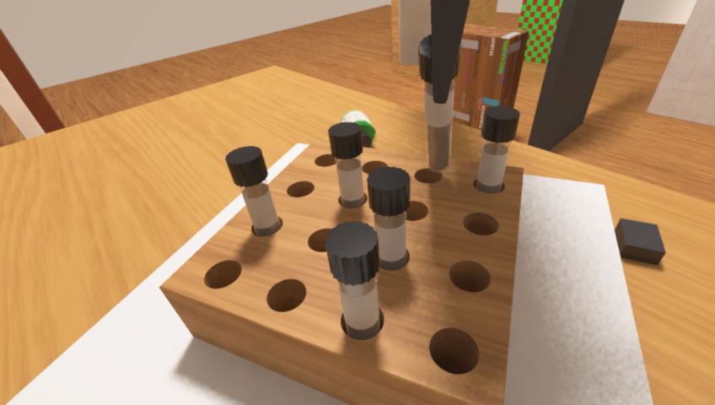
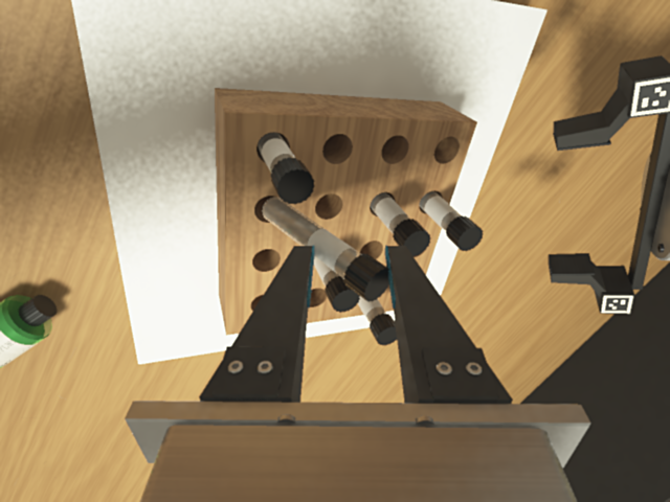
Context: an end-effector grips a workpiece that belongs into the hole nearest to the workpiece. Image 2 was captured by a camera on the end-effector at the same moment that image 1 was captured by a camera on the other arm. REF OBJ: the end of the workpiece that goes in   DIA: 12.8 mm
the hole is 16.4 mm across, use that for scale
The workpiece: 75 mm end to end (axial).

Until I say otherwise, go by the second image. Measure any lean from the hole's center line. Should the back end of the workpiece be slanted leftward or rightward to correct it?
It should be slanted leftward.
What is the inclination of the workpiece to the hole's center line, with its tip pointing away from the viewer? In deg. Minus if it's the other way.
-8
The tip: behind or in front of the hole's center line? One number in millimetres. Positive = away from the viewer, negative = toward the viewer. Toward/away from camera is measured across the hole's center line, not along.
-5.3
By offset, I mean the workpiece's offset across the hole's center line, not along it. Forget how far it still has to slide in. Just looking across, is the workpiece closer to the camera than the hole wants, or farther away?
closer
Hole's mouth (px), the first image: (428, 175)
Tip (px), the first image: (438, 164)
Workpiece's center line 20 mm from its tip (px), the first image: (438, 141)
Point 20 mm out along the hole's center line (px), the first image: (429, 145)
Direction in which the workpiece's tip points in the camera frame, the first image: [0.20, 0.52, 0.83]
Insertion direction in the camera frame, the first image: [0.08, 0.79, 0.61]
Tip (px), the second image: (272, 207)
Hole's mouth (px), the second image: (269, 209)
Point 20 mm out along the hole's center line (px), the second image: (278, 229)
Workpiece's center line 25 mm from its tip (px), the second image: (302, 229)
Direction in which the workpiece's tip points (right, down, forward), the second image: [-0.66, -0.47, 0.59]
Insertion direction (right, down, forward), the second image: [-0.34, -0.57, 0.75]
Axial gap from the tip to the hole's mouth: 8.0 mm
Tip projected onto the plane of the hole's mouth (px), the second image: (268, 200)
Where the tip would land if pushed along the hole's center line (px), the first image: (437, 176)
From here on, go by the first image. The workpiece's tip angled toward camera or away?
away
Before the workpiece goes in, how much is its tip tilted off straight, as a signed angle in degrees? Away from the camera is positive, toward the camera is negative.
+21°
